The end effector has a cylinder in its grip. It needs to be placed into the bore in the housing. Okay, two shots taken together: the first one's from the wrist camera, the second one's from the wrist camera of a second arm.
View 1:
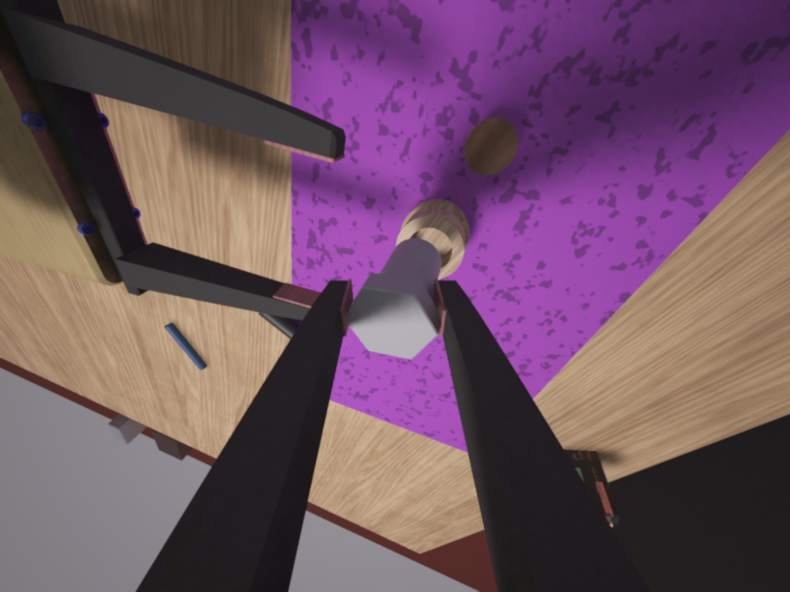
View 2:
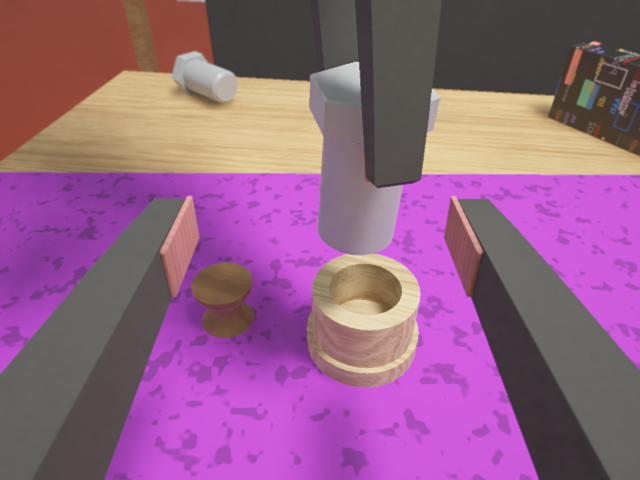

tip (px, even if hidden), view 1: (417, 260)
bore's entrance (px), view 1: (428, 250)
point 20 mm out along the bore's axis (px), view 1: (423, 266)
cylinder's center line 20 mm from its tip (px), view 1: (407, 282)
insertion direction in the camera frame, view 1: [0.25, -0.54, 0.80]
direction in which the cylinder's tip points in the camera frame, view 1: [0.27, -0.58, 0.77]
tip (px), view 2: (354, 234)
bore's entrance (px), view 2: (365, 287)
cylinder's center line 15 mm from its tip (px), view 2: (359, 194)
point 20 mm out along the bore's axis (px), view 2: (369, 243)
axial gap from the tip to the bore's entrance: 26.4 mm
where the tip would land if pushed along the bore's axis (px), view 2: (350, 295)
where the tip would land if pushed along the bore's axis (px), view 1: (425, 239)
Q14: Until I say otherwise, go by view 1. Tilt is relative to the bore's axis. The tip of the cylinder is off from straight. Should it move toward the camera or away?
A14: away
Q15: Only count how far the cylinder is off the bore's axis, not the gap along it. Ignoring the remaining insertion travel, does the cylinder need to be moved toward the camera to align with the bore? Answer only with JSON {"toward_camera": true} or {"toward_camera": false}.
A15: {"toward_camera": false}
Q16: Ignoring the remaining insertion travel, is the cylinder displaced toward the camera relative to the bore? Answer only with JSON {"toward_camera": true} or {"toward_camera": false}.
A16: {"toward_camera": true}
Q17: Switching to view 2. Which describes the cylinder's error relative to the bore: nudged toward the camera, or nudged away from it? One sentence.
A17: It's nudged toward the camera.
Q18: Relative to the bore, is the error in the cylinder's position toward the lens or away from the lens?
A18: Toward the lens
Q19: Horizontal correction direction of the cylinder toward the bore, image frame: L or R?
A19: R
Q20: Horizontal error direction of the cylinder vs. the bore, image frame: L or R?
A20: L
